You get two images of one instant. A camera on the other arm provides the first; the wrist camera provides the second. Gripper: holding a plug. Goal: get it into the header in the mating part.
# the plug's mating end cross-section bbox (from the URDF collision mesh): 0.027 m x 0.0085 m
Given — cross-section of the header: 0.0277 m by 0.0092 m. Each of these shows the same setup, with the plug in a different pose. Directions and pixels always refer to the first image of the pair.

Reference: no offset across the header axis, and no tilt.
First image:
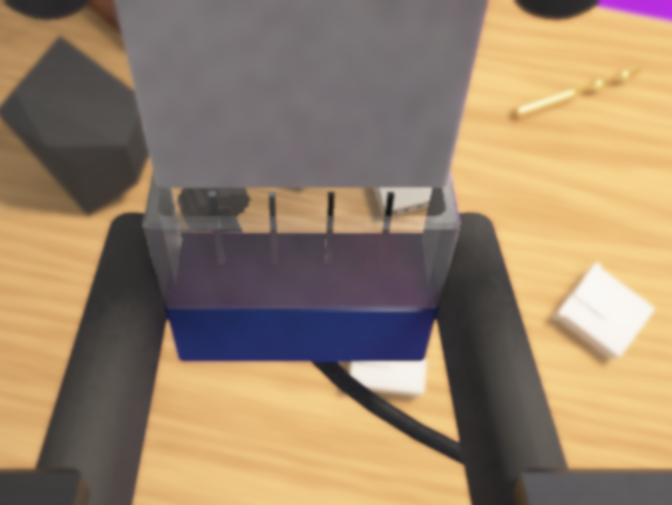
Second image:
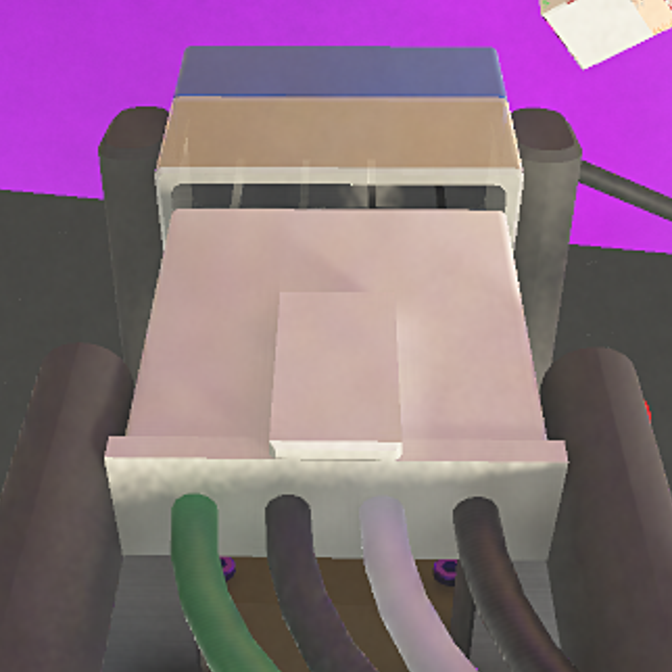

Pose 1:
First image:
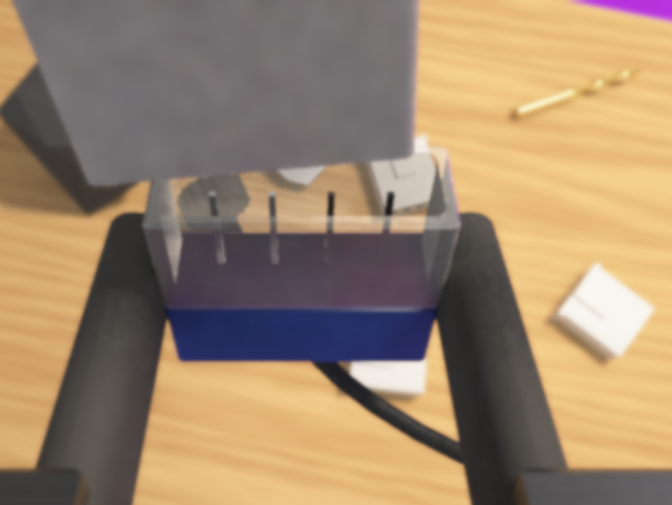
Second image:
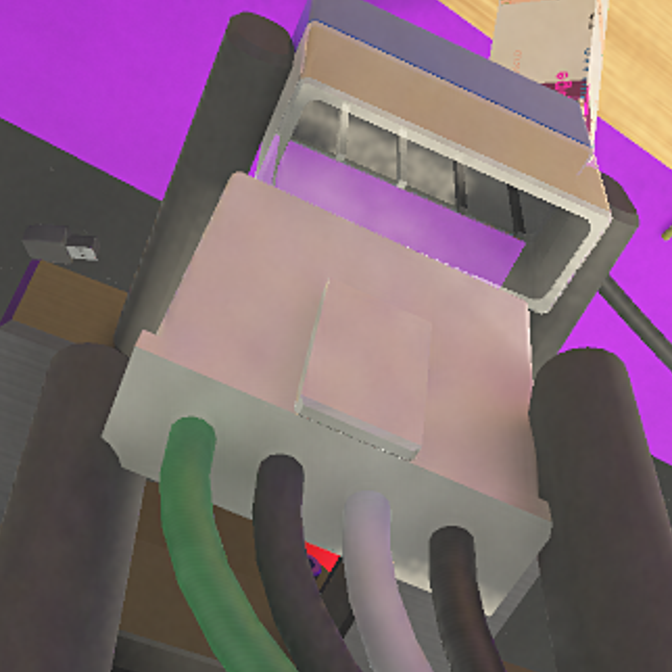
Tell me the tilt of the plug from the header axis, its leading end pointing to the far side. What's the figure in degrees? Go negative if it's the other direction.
-3
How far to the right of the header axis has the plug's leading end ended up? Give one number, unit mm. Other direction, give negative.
-4.5
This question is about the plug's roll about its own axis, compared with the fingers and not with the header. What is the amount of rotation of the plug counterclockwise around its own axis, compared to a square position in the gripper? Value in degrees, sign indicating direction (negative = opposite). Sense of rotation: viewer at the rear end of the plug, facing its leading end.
-23
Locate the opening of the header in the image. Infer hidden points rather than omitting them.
[301, 182]
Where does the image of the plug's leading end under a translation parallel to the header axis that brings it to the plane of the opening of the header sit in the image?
[256, 214]
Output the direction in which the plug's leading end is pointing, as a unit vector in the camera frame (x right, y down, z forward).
[0.10, 0.64, 0.76]

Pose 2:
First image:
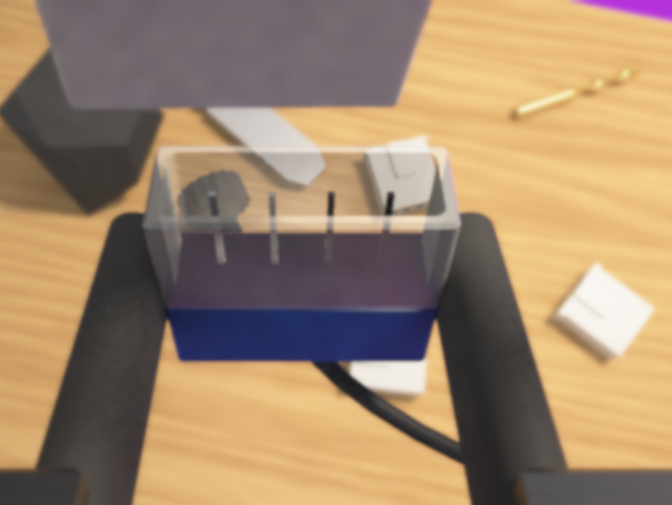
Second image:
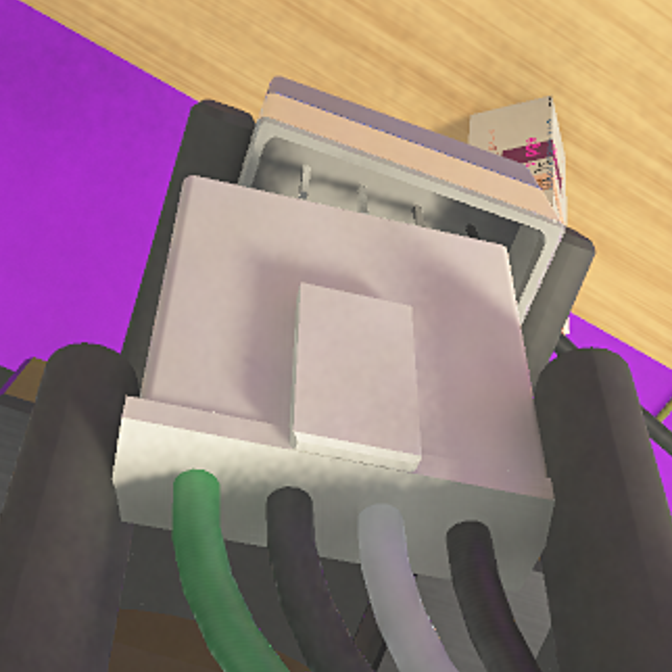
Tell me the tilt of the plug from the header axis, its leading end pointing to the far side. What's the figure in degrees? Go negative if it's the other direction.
15
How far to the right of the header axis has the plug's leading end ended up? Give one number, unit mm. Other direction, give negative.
-5.5
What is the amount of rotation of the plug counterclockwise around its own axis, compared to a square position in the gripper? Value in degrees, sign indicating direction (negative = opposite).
-14
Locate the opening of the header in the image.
[301, 182]
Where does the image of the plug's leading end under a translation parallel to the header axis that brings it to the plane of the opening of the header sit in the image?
[246, 182]
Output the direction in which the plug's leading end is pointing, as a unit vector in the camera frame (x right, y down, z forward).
[-0.09, 0.37, 0.93]

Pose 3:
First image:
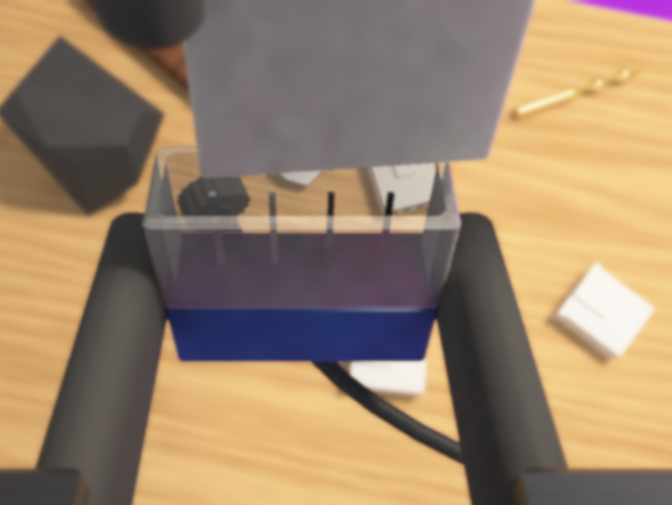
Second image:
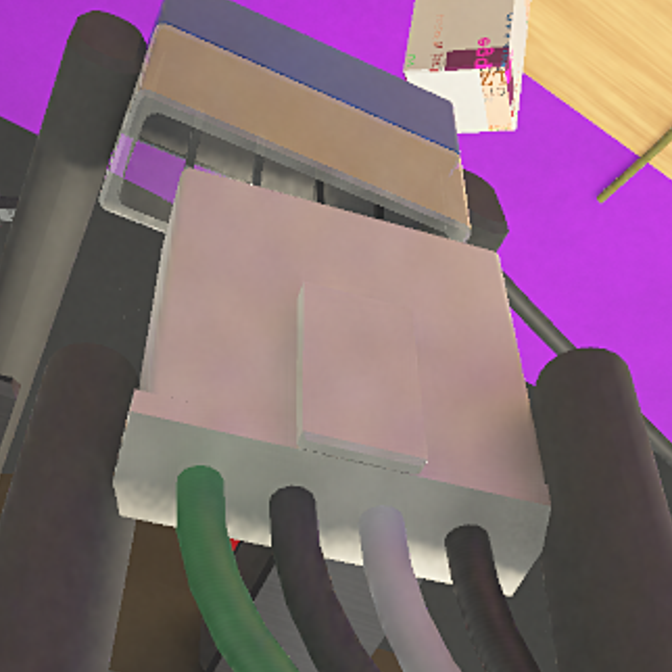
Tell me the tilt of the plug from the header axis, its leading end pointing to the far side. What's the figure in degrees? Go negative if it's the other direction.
0
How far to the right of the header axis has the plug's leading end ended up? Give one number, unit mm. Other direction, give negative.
3.7
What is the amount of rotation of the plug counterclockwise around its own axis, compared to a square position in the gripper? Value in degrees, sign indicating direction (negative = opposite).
-18
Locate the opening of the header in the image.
[301, 182]
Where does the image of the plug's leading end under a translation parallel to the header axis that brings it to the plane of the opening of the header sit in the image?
[339, 174]
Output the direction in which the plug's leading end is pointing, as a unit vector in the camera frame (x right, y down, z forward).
[-0.02, 0.61, 0.80]

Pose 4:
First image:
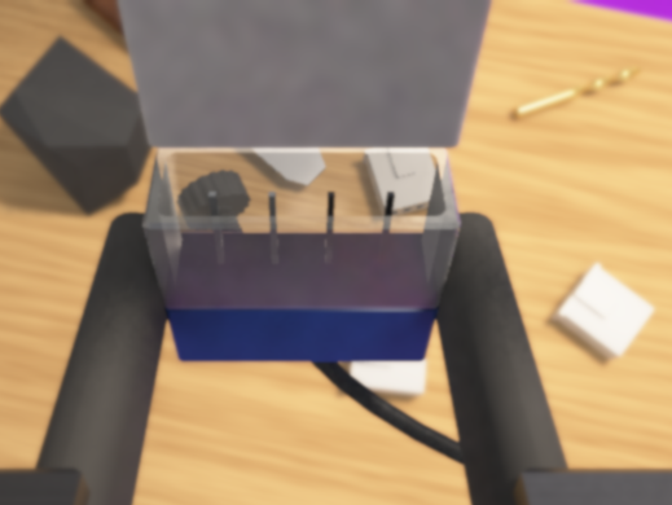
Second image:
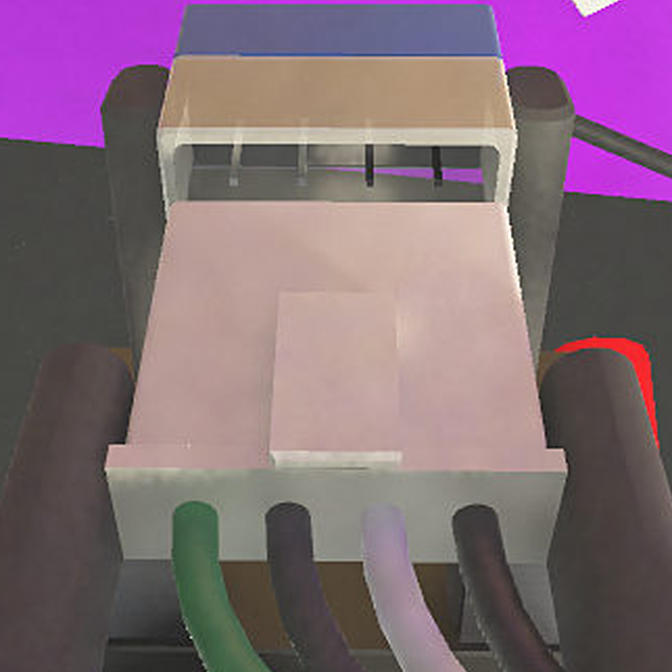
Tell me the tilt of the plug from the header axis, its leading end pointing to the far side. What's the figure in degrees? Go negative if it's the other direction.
0
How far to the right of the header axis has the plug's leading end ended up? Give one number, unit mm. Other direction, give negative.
0.2
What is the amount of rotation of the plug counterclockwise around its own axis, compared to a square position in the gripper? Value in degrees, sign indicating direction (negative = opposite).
0
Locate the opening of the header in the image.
[301, 182]
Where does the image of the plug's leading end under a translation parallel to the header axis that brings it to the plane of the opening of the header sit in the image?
[303, 183]
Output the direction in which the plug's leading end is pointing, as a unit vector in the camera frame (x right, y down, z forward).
[0.00, 0.60, 0.80]

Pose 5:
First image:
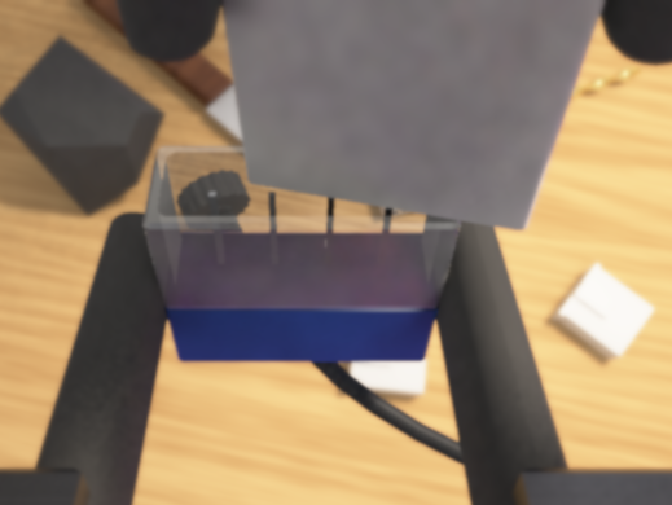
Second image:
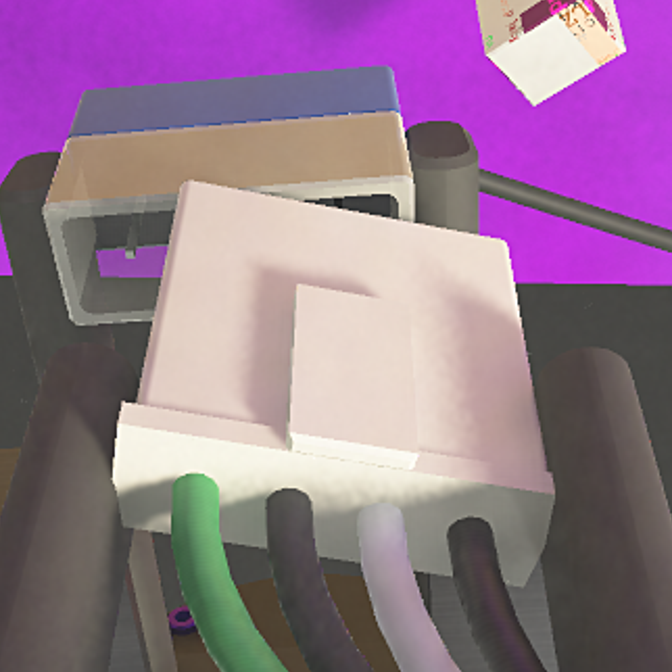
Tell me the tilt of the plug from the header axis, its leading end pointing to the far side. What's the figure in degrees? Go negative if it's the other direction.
3
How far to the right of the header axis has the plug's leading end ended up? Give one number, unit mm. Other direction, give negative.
8.6
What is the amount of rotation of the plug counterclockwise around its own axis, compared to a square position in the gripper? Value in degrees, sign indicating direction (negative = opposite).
-12
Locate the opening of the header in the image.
[301, 182]
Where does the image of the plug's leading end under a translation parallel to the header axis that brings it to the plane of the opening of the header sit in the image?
[388, 182]
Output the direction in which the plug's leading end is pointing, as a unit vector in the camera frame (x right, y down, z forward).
[0.04, 0.55, 0.83]
